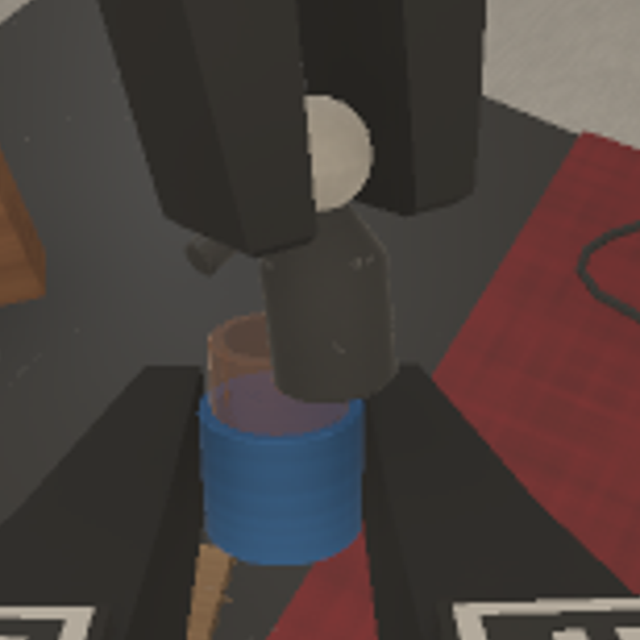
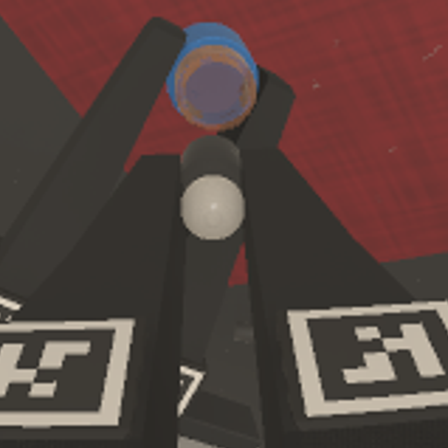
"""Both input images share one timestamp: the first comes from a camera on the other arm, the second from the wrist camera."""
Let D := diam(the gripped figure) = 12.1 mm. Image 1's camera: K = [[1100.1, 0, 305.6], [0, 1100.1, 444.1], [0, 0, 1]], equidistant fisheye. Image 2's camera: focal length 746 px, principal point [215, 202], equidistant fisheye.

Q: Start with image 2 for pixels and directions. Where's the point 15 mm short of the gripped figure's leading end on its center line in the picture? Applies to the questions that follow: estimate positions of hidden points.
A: [212, 191]

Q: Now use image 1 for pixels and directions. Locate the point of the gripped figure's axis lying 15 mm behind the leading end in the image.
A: [320, 232]

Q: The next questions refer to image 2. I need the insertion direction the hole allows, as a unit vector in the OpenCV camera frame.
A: [-0.09, -0.42, 0.90]

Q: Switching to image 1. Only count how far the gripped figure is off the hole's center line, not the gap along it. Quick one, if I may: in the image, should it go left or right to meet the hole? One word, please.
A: left

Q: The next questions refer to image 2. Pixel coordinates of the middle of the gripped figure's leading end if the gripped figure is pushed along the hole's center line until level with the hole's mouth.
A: [211, 162]

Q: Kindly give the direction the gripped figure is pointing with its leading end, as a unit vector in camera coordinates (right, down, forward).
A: [-0.01, -0.38, 0.93]

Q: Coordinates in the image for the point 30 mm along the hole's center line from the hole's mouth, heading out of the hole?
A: [233, 149]

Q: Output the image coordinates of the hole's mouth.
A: [216, 93]

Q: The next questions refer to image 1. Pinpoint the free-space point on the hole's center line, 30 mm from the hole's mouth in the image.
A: [271, 60]

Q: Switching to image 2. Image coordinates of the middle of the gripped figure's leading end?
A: [211, 163]

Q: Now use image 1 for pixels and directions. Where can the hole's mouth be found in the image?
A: [278, 335]

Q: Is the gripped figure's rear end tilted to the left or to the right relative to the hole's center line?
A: left

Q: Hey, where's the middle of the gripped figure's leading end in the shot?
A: [335, 378]

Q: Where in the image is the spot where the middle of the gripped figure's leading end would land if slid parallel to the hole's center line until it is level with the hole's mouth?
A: [335, 384]

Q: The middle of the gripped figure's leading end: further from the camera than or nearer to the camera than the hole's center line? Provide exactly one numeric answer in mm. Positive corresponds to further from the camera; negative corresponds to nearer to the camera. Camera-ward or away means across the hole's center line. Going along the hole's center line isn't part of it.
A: -12.9

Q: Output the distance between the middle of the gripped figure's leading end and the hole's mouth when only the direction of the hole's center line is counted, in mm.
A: 0.6
